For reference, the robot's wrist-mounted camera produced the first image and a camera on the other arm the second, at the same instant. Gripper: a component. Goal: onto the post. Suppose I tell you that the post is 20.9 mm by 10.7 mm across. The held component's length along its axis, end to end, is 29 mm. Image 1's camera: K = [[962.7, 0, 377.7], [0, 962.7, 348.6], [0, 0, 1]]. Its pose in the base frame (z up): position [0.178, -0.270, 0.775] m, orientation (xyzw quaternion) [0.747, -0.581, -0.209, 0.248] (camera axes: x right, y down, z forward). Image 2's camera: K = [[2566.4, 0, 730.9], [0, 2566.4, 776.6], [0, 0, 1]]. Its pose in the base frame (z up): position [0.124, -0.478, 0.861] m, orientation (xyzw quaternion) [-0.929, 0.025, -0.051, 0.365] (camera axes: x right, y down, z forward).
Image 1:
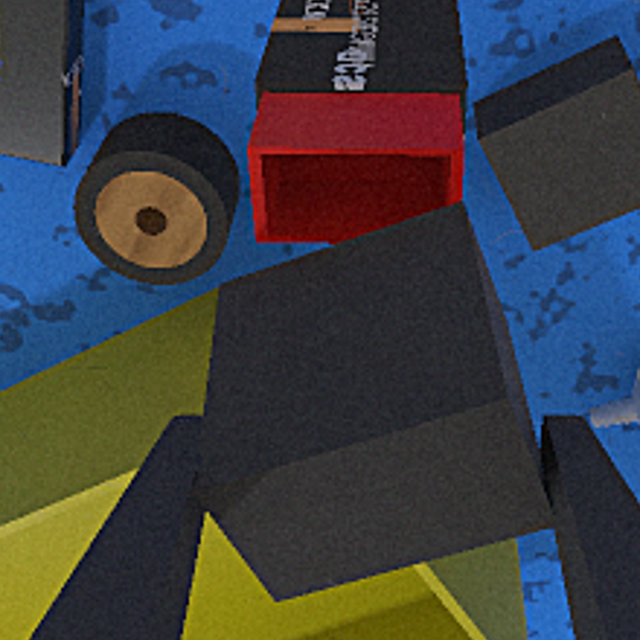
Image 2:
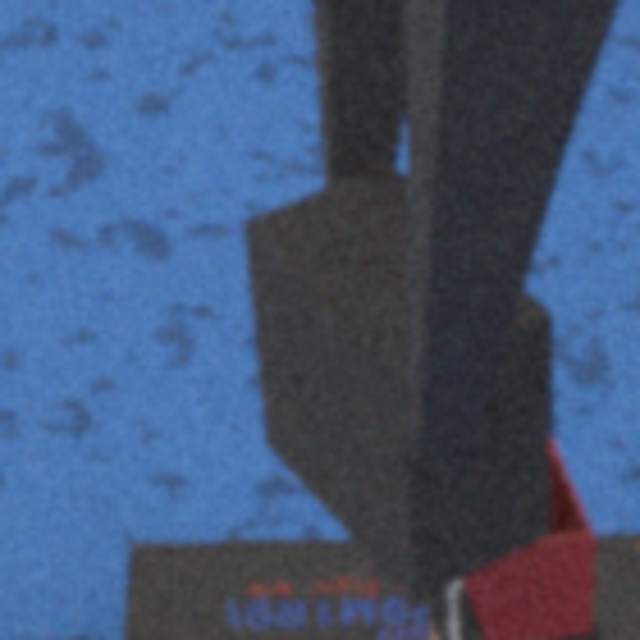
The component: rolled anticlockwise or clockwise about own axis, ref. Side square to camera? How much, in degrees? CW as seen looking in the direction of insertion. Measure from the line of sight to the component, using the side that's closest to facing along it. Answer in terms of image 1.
anticlockwise, 18°
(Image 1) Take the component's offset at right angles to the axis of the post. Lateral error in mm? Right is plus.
2 mm
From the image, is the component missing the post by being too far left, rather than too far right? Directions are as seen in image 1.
No
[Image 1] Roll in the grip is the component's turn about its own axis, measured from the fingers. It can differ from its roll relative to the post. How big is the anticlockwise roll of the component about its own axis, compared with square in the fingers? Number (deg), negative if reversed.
20
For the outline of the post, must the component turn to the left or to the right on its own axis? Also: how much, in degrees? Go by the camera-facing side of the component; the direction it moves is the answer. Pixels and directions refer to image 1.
right, 20°
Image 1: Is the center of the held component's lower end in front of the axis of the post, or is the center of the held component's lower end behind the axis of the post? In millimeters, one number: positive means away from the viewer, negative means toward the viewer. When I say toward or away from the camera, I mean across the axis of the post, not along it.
11
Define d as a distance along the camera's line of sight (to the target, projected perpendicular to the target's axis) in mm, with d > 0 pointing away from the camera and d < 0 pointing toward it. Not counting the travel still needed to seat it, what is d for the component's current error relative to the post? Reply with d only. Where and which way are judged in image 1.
11
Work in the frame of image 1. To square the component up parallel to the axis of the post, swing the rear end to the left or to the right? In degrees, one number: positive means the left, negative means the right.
4
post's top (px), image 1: [356, 197]
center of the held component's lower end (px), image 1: [366, 300]
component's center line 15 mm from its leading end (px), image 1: [373, 396]
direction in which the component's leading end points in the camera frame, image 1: [-0.05, -0.64, 0.77]
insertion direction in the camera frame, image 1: [0.02, -0.61, 0.79]
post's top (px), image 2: [516, 478]
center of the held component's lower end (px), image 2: [406, 492]
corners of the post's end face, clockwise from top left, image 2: [439, 422], [539, 407], [596, 536], [491, 553]
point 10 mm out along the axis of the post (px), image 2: [517, 400]
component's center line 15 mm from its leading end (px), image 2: [401, 380]
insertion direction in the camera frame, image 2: [-0.08, 0.68, 0.73]
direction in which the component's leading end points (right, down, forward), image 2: [-0.07, 0.62, 0.78]
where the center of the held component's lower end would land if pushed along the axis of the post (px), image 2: [407, 501]
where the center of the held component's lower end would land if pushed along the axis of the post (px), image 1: [367, 293]
